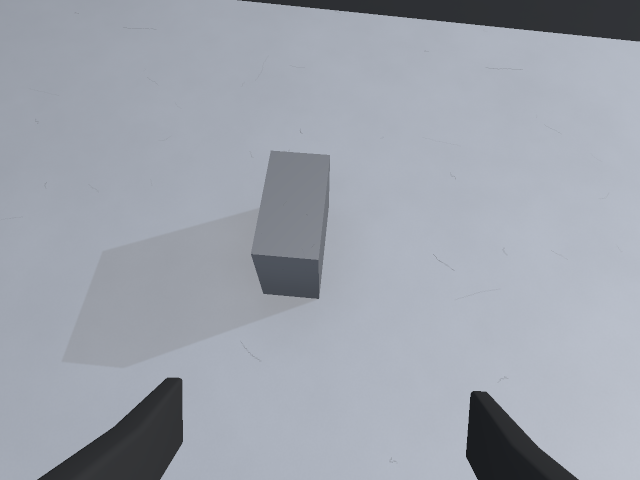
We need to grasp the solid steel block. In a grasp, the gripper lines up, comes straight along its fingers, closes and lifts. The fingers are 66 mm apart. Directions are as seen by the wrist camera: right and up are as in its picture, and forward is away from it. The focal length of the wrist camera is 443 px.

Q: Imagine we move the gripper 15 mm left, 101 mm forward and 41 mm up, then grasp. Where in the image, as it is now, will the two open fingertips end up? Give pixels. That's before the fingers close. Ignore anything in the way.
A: [219, 238] and [362, 244]

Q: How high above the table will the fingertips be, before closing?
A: 29 mm

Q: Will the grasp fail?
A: No.
